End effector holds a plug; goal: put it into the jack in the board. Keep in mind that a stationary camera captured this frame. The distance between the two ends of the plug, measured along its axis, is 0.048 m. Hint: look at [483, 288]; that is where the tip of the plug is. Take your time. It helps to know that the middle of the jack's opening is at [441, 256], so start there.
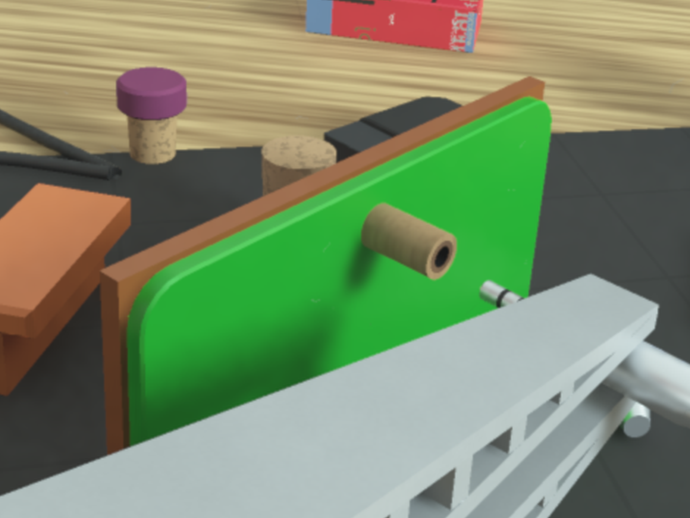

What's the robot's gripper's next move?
Tilt the plug's rear end 4.5° away from the camera, pivoting on its tip. Shift the plug 1.8 mm up in the image and 2.7 mm away from the camera. Then guide it straight in.
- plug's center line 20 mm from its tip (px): [579, 339]
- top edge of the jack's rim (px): [446, 246]
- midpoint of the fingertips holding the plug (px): [615, 335]
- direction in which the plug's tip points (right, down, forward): [-0.75, -0.34, 0.57]
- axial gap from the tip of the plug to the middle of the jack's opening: 11.5 mm
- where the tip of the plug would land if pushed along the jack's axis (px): [430, 262]
